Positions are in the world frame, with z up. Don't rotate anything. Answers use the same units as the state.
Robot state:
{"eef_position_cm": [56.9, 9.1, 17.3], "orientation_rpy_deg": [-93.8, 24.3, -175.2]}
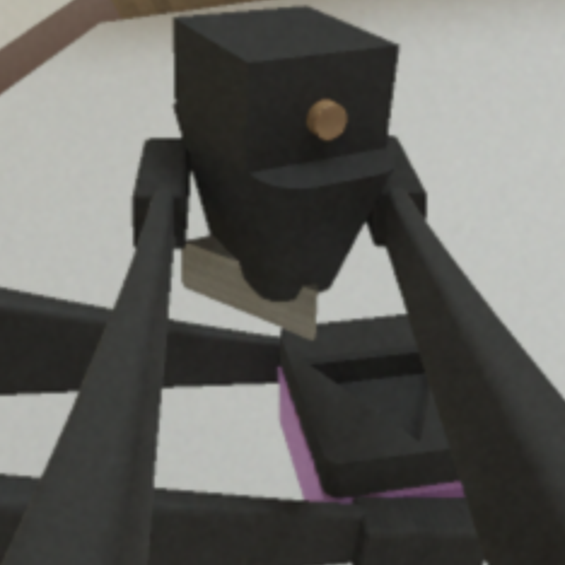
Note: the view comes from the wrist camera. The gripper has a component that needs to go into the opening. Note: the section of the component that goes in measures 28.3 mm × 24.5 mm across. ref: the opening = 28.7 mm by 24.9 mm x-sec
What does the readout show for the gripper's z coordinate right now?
17.3

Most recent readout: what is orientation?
[-93.8, 24.3, -175.2]

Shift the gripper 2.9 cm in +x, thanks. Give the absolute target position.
[59.8, 9.1, 17.3]
